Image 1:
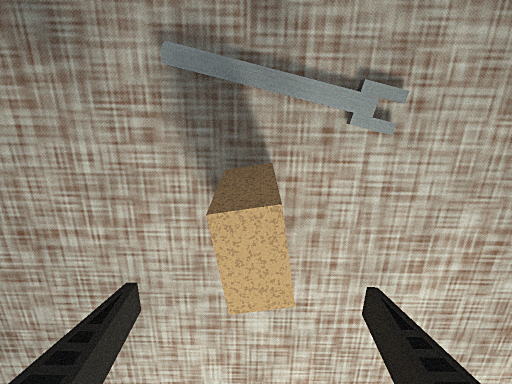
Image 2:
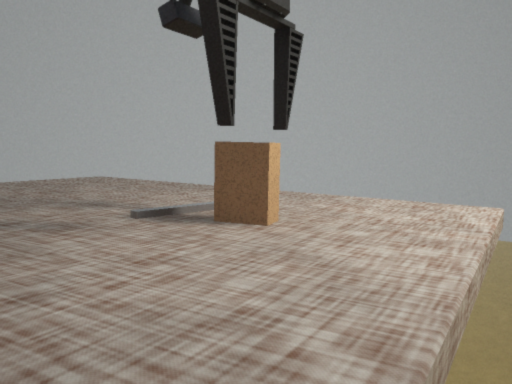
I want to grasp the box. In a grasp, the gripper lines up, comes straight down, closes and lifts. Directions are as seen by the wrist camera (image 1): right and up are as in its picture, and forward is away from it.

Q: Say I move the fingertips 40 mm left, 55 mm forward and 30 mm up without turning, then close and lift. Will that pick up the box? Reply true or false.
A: false
